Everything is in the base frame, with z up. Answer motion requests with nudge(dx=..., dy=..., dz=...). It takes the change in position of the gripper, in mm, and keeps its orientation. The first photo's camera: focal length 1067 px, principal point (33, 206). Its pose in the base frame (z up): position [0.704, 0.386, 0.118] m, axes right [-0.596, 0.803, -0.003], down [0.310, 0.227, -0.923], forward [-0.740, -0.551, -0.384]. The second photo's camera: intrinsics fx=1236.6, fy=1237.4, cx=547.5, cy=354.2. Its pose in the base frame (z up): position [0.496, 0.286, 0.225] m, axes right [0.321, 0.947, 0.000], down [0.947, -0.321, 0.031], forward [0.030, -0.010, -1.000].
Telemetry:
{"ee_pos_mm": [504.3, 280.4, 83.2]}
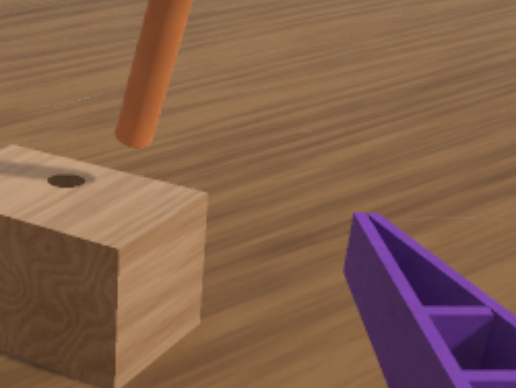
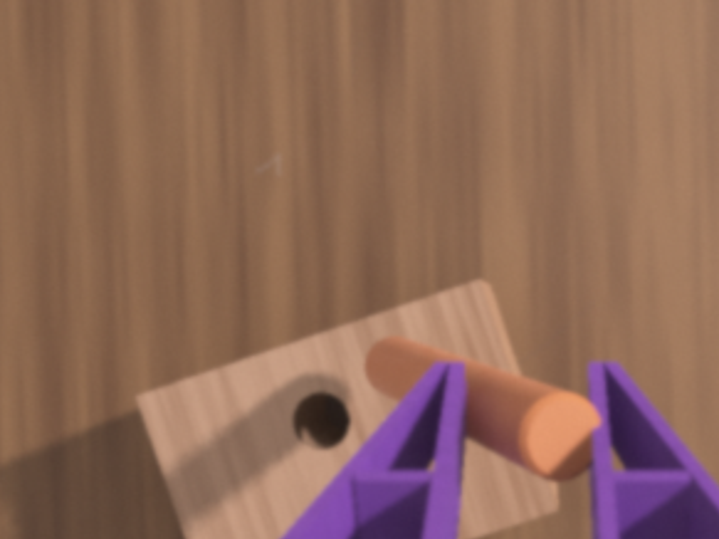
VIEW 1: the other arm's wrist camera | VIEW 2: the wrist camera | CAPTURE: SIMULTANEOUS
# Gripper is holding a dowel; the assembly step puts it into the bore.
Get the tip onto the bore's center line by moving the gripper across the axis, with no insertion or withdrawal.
nudge(dx=4.9, dy=-15.8, dz=0.0)
